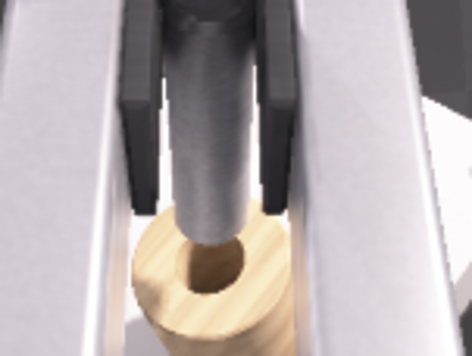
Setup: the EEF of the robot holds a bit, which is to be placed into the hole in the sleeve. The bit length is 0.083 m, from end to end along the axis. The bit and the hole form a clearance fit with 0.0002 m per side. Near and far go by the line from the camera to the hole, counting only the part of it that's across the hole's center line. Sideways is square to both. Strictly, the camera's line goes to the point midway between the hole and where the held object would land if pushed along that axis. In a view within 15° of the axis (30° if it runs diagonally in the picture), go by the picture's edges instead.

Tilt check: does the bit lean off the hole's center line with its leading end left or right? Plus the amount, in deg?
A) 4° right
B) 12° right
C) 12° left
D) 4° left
C
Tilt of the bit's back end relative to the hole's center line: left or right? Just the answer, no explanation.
Right
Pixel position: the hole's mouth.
[209, 260]
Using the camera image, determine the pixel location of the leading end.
[211, 216]
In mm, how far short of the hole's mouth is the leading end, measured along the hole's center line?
11.2 mm
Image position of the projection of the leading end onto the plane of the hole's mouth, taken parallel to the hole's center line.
[229, 258]
